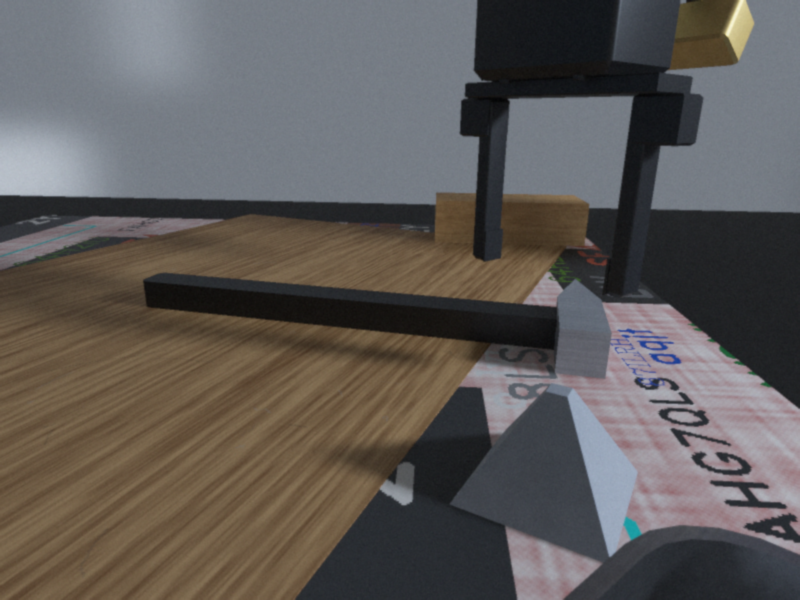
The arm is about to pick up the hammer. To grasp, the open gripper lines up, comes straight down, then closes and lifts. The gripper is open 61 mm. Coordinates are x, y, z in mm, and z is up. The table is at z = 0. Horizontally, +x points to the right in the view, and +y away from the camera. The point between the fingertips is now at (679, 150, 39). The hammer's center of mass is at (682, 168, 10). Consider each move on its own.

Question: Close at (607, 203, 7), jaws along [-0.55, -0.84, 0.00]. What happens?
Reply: It swings in the fingers, since they grip too far from its center of mass.

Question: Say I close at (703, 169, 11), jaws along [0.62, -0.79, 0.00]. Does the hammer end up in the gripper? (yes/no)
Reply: yes

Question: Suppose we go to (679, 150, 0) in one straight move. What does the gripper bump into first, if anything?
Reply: The hammer
